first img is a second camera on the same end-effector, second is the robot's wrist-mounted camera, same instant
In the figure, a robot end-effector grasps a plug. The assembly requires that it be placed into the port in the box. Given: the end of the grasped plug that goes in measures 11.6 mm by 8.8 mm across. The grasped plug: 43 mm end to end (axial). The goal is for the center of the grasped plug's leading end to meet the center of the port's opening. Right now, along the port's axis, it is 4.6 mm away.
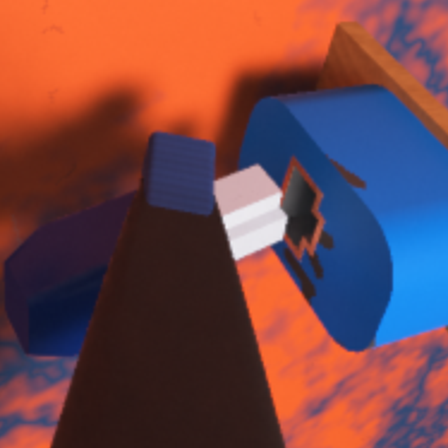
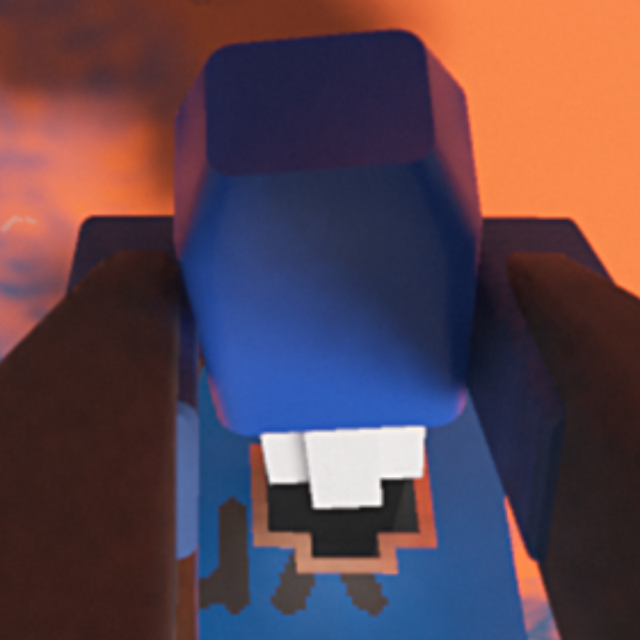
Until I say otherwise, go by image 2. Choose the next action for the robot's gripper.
Tilt the plug's rear end 6 degrees to the right and 8 degrees further from the camera, pivoting on its tip. Shift the plug 0.5 mm to the right and 2.1 mm nearer to the camera. Then guide it straight in.
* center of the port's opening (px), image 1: [296, 207]
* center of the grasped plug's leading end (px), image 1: [266, 203]
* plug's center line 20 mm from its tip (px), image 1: [159, 248]
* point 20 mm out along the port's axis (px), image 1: [187, 229]
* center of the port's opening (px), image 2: [341, 494]
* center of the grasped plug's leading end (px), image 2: [343, 442]
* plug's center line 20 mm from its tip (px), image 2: [333, 316]
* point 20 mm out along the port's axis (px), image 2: [367, 352]
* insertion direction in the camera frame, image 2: [0.03, 0.60, 0.80]
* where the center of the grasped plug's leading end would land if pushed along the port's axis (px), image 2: [338, 471]
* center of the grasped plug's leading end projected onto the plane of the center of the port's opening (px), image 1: [289, 198]

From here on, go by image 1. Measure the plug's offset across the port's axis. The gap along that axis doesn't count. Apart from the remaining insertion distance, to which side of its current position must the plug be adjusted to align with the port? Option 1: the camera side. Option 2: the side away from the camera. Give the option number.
1

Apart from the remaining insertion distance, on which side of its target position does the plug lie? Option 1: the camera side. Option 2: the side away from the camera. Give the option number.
2
